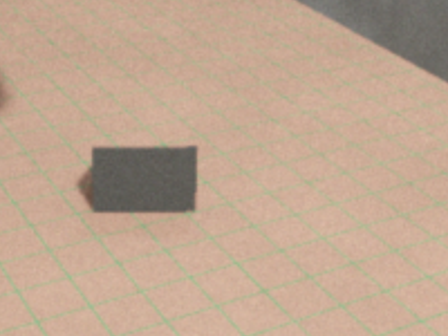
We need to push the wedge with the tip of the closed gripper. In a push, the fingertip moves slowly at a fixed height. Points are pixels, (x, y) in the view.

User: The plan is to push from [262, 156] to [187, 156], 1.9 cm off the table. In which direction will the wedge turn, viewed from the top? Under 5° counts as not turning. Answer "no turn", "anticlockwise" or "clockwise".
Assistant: clockwise
